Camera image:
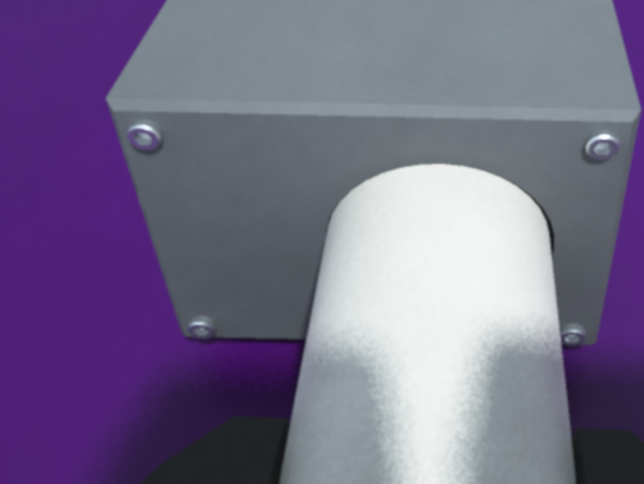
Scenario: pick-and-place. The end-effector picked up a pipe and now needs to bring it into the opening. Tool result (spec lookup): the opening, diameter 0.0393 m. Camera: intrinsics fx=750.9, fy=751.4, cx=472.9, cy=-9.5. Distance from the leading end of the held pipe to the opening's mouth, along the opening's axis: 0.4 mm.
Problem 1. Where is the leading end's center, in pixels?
[438, 242]

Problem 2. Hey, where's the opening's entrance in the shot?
[440, 245]

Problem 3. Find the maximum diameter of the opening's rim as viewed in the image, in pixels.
228 px

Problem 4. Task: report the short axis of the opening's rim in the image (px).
148 px

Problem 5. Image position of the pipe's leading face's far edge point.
[434, 308]

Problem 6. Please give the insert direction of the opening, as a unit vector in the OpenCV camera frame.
[0.01, -0.55, 0.84]

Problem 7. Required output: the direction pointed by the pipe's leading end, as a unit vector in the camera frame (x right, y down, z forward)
[-0.01, -0.55, 0.83]

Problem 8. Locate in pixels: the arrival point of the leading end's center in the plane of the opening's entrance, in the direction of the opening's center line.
[438, 240]

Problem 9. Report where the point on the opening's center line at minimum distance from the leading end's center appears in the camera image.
[440, 247]

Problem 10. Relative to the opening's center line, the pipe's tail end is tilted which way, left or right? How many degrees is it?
right, 1°

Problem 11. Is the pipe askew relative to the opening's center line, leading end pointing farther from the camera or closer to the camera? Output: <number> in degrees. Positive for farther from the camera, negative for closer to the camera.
0

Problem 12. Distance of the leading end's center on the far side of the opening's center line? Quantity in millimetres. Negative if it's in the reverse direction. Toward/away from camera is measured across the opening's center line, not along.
-1.3

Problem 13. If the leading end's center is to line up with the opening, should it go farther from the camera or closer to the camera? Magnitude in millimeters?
farther, 1.3 mm
